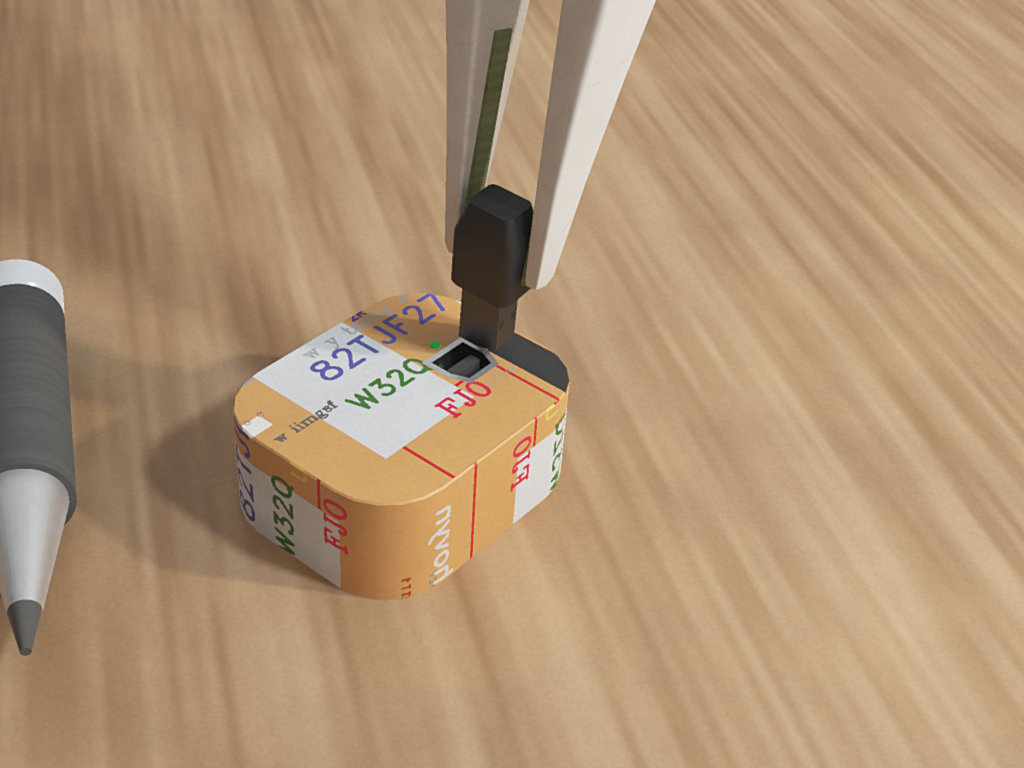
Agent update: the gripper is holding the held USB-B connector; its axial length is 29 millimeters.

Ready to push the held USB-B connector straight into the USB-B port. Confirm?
No. Tilt the held USB-B connector's tail end 5 degrees away from the camera, pivoting on its bottom. Turn it 4 degrees clockwise, as seen from its tail end. Move the held USB-B connector 4.1 mm left and 4.7 mm towards the camera. Then push it straight in.
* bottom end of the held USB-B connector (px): [488, 334]
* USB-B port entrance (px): [463, 361]
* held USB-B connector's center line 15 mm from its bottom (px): [494, 269]
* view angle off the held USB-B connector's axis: 48 degrees
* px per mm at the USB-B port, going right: 5.7
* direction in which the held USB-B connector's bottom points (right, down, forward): [-0.08, 0.72, 0.69]
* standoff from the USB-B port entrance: 2.7 mm
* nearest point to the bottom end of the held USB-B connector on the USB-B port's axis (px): [464, 349]
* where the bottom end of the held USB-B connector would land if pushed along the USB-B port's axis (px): [487, 346]
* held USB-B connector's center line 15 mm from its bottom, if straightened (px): [492, 264]
